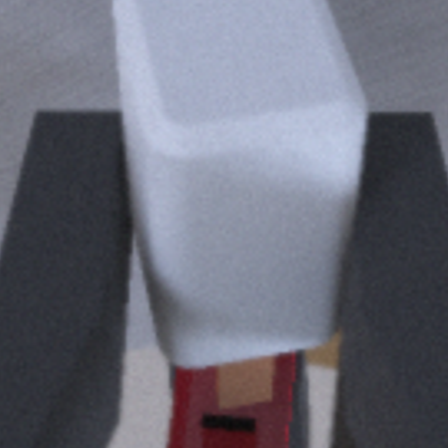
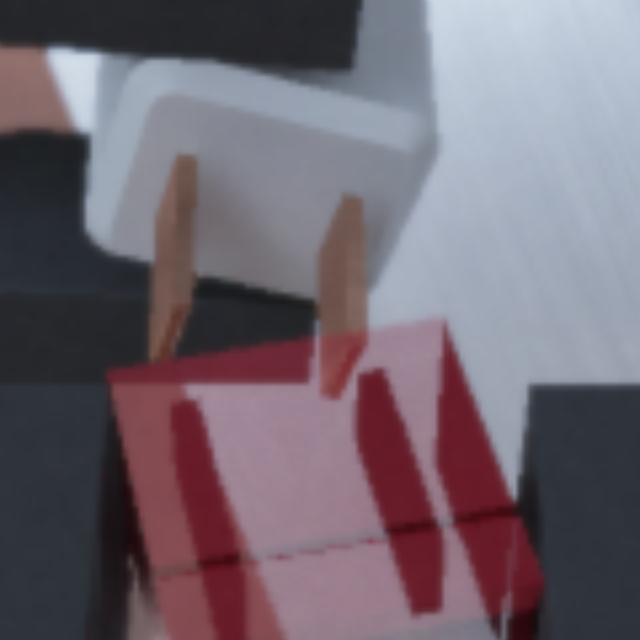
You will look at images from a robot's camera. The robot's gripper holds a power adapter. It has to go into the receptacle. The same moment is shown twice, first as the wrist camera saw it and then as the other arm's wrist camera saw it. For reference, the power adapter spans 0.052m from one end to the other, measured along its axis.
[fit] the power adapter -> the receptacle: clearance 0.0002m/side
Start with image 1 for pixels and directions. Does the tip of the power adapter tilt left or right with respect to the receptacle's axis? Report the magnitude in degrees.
2.0° left

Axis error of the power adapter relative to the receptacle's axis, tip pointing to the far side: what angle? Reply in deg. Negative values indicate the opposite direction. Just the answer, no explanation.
-11.8

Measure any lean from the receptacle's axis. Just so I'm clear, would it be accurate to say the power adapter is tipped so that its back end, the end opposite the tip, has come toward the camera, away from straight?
No

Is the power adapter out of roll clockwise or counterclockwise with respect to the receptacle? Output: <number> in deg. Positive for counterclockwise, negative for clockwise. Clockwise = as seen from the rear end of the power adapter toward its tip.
18.1

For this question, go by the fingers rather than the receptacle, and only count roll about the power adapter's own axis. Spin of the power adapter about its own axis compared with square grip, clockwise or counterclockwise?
counterclockwise
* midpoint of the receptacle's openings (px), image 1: [233, 375]
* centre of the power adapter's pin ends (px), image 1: [232, 356]
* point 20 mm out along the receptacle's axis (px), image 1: [230, 312]
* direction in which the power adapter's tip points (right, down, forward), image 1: [-0.01, 0.64, 0.77]
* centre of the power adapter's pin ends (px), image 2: [258, 354]
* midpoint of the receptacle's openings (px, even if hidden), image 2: [278, 420]
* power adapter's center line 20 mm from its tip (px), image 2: [259, 166]
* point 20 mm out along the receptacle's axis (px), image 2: [221, 227]
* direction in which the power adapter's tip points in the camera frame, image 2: [0.01, 0.78, -0.62]
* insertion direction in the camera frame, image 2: [0.22, 0.76, -0.61]
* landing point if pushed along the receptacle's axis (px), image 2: [277, 420]
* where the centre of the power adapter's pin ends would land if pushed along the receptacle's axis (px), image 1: [233, 375]

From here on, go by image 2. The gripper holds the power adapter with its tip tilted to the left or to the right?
The tip is tilted to the left.

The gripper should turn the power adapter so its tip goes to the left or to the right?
So the tip goes to the right.
